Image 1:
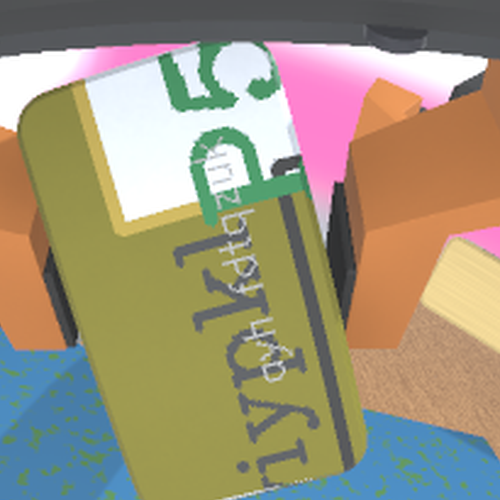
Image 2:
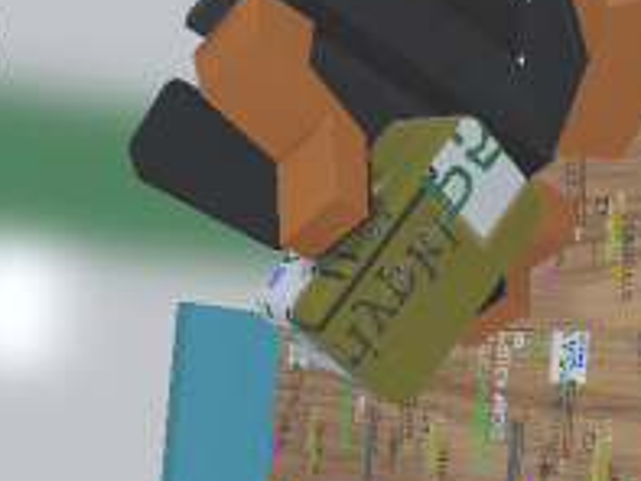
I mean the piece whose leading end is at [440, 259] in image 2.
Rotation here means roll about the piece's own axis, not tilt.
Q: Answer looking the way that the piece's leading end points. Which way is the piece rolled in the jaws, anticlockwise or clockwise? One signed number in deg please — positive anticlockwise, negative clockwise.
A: +15.0

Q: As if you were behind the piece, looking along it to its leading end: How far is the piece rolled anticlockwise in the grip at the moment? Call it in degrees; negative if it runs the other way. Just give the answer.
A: +15.0

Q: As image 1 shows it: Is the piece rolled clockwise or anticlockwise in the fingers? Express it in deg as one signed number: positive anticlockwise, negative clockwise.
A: +15.0

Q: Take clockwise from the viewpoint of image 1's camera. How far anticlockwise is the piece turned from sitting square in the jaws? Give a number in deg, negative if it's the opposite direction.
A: +15.0

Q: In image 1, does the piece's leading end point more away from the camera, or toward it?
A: away
